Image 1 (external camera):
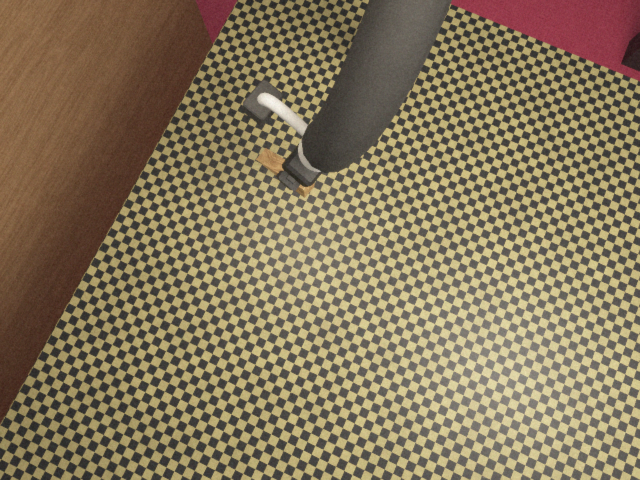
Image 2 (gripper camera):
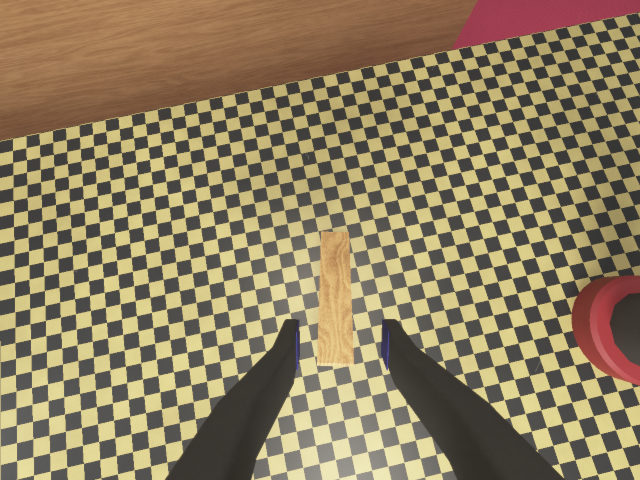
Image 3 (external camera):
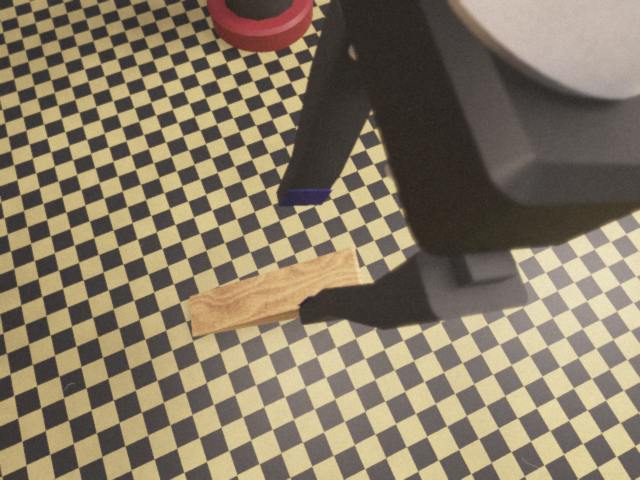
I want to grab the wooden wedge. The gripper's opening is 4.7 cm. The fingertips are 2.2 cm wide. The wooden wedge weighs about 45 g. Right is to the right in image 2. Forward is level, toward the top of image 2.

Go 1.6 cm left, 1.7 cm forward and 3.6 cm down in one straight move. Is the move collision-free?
Yes
